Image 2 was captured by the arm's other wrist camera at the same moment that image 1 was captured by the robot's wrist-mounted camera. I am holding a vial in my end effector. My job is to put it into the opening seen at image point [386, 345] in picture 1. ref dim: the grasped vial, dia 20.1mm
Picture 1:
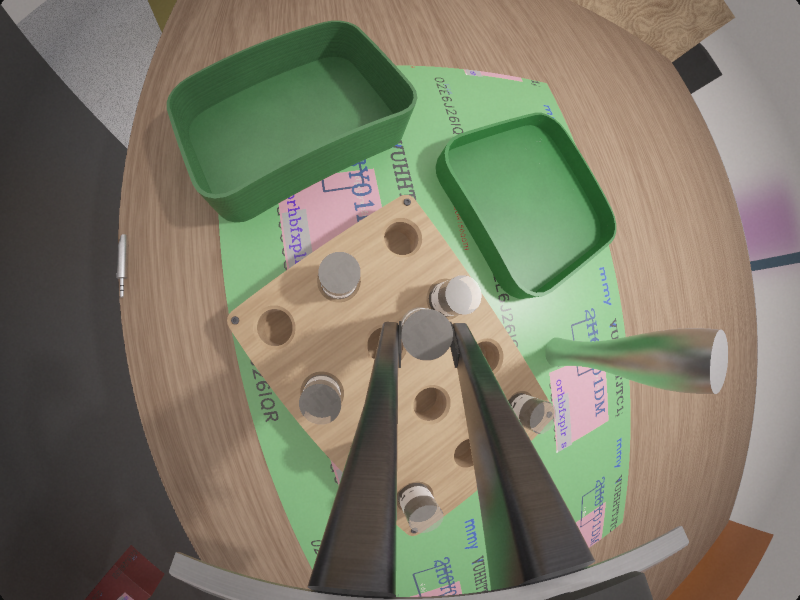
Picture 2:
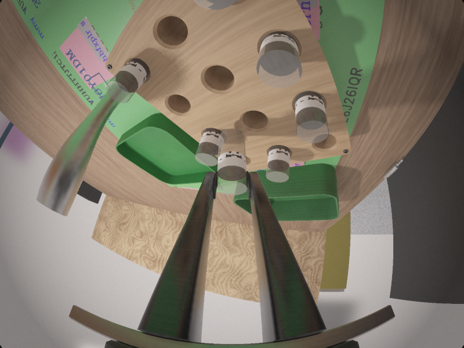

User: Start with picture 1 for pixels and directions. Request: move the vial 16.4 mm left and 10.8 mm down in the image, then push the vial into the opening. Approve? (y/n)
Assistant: No. Swing the vial's back end 11.5 deg right and 4.5 deg up in the image, pivoting on its tip. Then make that move, and slide it straight in.
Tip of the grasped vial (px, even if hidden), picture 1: [419, 326]
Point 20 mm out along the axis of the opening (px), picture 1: [392, 347]
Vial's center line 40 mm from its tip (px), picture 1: [425, 333]
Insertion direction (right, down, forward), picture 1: [-0.21, 0.09, 0.97]
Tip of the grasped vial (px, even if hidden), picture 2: [231, 136]
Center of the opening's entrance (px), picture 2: [254, 121]
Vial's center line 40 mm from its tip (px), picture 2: [231, 180]
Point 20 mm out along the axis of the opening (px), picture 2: [251, 141]
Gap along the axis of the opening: 9.6 mm
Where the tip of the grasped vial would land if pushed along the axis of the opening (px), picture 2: [234, 127]
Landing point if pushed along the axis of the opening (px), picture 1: [414, 326]
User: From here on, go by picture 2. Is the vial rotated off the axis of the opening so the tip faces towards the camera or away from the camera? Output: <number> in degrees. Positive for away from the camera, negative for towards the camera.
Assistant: 5.9
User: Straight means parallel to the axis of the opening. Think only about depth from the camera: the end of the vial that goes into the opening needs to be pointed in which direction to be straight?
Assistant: Toward the camera
